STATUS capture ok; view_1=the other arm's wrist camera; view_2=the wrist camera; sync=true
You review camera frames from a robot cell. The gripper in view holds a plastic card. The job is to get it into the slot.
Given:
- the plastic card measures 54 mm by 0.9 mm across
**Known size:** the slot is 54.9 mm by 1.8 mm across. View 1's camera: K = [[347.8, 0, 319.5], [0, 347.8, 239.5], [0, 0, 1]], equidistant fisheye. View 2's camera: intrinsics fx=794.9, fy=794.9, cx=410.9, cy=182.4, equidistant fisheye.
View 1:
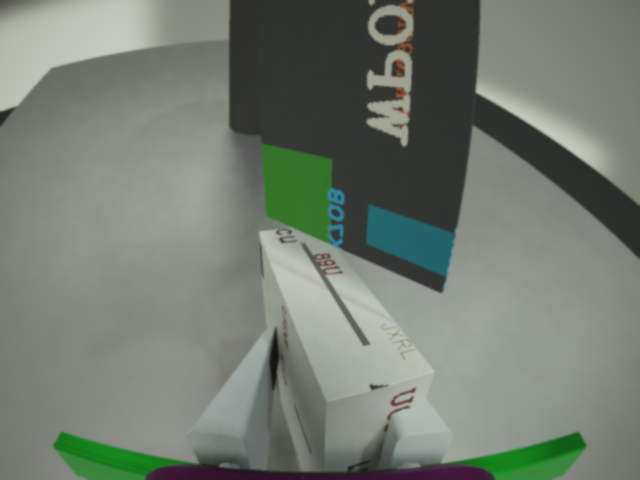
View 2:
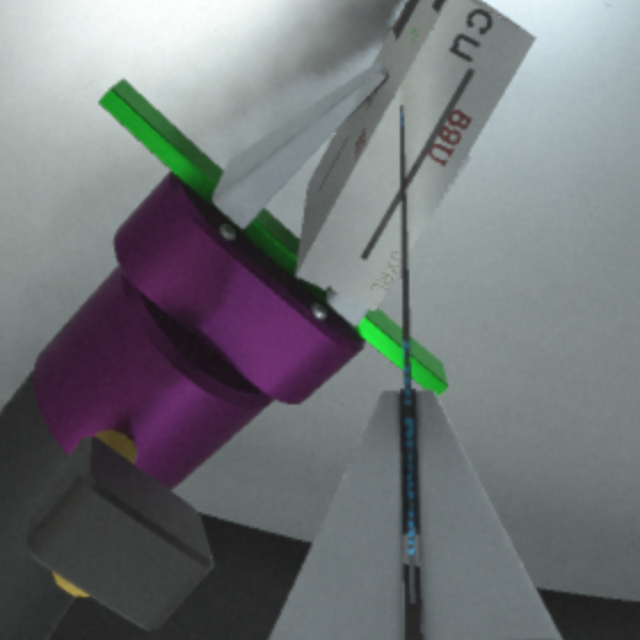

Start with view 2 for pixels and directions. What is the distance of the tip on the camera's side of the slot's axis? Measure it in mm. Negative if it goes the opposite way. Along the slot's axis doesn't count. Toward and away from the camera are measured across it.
-6.5

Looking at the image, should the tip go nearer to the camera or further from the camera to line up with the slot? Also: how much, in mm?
6.5 mm nearer

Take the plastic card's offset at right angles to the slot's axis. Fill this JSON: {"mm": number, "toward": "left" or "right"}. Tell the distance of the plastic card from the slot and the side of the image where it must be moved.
{"mm": 5.3, "toward": "right"}

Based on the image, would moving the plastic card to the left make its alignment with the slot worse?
Yes

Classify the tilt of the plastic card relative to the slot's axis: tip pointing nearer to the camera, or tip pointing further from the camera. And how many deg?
2° nearer

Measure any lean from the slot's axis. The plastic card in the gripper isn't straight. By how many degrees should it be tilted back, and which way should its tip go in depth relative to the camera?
2°, tip away from the camera

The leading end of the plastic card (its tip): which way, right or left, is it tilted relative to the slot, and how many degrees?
Right, 4°

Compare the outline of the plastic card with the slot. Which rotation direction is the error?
Counterclockwise

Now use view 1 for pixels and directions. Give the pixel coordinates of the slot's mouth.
(327, 282)

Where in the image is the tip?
(340, 248)

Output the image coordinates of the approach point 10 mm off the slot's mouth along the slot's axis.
(327, 249)

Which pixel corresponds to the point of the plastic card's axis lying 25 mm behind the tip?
(342, 143)

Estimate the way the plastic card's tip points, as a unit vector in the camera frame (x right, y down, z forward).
[0.00, 0.88, 0.48]

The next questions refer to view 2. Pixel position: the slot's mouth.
(415, 167)

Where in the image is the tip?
(403, 218)

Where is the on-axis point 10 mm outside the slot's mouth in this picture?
(419, 181)

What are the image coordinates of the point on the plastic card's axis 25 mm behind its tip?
(405, 270)

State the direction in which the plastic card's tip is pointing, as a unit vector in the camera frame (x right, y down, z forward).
[-0.02, -0.38, 0.93]

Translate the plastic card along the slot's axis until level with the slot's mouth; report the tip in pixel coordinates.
(400, 196)

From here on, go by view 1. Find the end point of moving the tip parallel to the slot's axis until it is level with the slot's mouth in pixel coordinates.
(338, 298)

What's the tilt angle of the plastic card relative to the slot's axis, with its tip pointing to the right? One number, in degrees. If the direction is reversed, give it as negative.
0

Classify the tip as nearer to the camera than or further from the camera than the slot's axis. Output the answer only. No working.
nearer

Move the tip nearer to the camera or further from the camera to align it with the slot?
further
